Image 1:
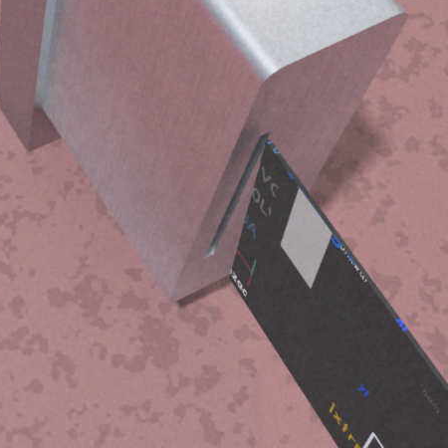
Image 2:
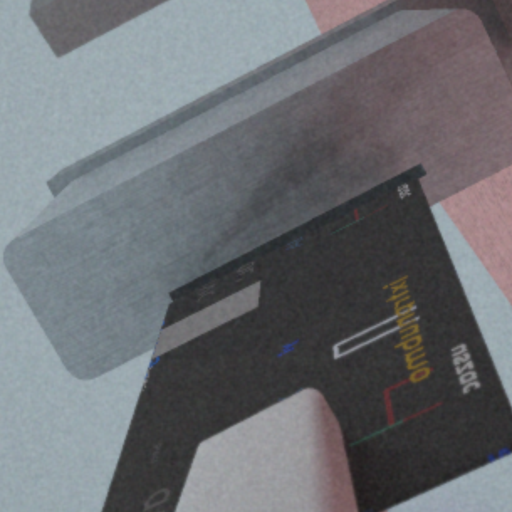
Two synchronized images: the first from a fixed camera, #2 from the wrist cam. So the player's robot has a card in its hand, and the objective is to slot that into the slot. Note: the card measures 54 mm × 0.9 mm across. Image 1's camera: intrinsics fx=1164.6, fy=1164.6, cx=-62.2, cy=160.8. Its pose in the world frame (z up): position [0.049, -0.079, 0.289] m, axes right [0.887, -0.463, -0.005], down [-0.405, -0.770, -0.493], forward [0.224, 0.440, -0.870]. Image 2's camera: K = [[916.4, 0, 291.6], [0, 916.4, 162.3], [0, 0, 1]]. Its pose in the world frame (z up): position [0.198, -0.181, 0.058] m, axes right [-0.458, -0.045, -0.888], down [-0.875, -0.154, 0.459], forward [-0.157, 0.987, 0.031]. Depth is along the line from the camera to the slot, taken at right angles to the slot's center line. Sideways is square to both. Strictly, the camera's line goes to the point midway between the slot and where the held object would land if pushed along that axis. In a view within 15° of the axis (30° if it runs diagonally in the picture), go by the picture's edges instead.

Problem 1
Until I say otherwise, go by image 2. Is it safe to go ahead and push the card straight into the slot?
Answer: No. Tilt the card's rear end 3.5° right and 6.9° up in the image, pivoting on its tip. Move the card 1 mm right and 1 mm up in the image. Then slide it straight in.
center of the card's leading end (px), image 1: x=247, y=214
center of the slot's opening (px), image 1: x=234, y=200
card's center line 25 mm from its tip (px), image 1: x=313, y=311
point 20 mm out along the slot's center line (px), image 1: x=289, y=277
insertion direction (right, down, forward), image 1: [-0.45, -0.77, 0.44]
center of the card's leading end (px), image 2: x=291, y=243
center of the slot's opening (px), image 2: x=297, y=234
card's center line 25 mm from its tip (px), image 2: x=290, y=298
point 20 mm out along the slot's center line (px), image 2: x=303, y=261
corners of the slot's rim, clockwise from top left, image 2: x=168, y=292, x=421, y=162, x=427, y=174, x=174, y=304
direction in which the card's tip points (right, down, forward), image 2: [0.01, -0.28, 0.96]
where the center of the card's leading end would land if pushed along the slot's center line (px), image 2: x=290, y=238
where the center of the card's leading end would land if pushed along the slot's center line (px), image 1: x=235, y=197
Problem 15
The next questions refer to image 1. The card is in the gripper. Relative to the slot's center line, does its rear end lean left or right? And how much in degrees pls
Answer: 1.4° left
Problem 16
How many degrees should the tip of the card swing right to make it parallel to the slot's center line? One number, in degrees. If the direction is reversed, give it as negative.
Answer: -1.4
